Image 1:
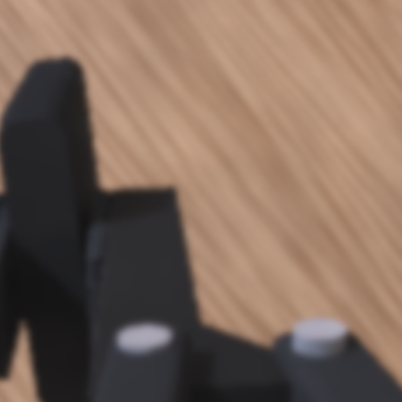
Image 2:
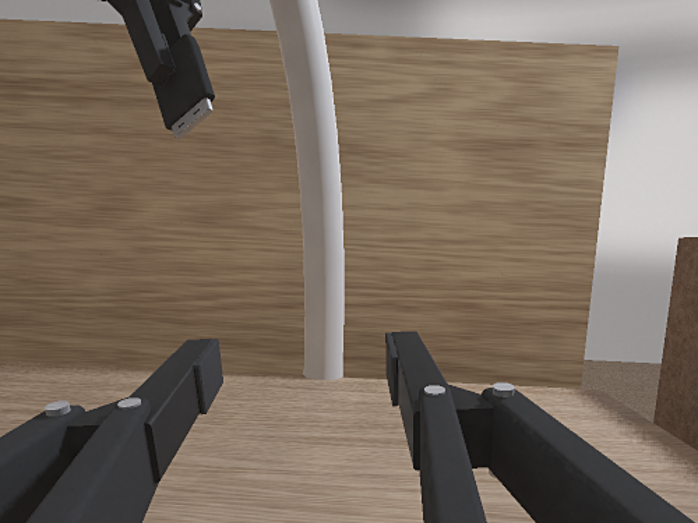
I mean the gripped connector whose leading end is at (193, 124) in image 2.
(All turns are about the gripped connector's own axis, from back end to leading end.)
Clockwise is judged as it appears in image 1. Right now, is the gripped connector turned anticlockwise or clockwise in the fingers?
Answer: Anticlockwise
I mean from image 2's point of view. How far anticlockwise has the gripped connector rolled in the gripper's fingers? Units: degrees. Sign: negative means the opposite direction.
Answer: -5
